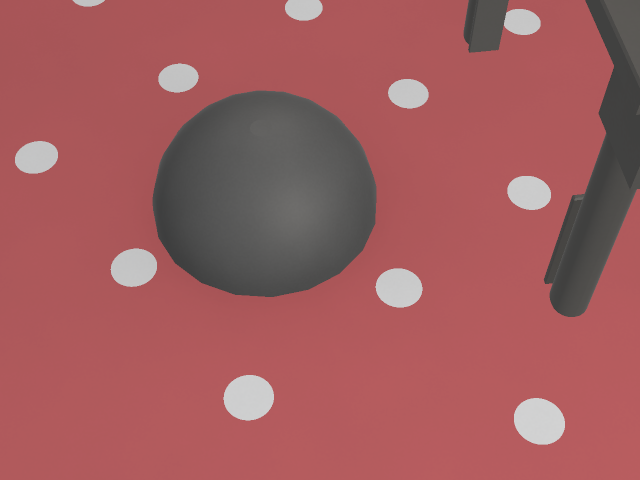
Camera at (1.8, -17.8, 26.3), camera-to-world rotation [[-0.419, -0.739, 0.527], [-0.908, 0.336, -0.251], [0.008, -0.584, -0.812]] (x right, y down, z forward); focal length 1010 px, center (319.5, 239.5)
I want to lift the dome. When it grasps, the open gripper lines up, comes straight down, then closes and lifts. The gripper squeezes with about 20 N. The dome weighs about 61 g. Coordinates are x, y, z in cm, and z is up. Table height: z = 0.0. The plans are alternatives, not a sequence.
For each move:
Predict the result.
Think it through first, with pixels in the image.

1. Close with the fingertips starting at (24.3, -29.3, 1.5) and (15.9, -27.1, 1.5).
Open fingertips: (342, 65) and (398, 271)
Their height above the table: 1.5 cm
Way in: clear.
The fingers overlap it by 0.7 cm from their tips.
They only catch its edge, so the first finger pushes it aside.
Answer: A finger catches its edge, and pushes it aside.

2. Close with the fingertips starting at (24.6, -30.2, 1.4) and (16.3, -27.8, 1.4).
Open fingertips: (363, 53) and (411, 255)
Their height above the table: 1.4 cm
Way in: clear.
Between the pads: nothing. They close 0.2 cm to the side of it.
Answer: The fingers miss it, and close on air.
